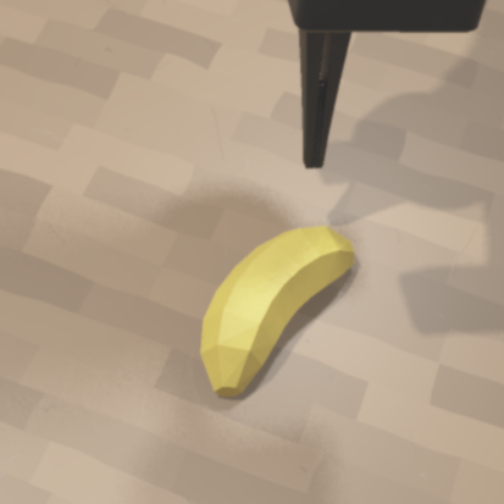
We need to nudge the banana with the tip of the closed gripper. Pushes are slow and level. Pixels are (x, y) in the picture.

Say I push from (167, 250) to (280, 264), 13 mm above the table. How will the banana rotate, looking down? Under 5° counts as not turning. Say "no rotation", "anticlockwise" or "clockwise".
clockwise
